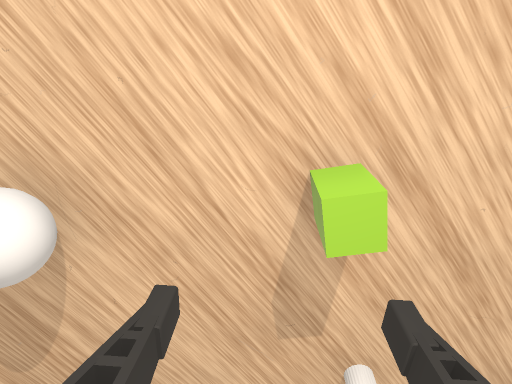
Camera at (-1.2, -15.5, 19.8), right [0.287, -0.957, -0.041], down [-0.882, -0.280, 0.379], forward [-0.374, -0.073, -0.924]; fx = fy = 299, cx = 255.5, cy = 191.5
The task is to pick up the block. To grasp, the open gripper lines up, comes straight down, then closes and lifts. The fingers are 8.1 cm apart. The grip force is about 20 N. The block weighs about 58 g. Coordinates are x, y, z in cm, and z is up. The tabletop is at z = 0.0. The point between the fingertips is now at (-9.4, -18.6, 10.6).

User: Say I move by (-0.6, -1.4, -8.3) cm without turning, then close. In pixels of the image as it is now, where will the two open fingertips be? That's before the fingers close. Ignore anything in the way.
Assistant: (233, 224) and (355, 231)

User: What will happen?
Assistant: A finger hits the block on the way in.

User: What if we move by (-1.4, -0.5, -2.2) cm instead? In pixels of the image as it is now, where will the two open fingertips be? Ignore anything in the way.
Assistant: (196, 293) and (364, 303)

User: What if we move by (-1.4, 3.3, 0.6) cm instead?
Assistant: (84, 317) and (292, 331)

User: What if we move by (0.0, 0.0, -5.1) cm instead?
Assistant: (205, 234) and (350, 243)

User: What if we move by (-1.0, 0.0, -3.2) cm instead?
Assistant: (193, 269) and (352, 279)

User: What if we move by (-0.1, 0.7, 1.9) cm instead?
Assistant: (143, 339) and (383, 355)

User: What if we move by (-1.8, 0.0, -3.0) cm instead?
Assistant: (188, 285) and (347, 295)

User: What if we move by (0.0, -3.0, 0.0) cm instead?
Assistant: (250, 319) and (452, 332)

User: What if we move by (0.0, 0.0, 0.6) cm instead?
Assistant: (175, 312) and (389, 326)
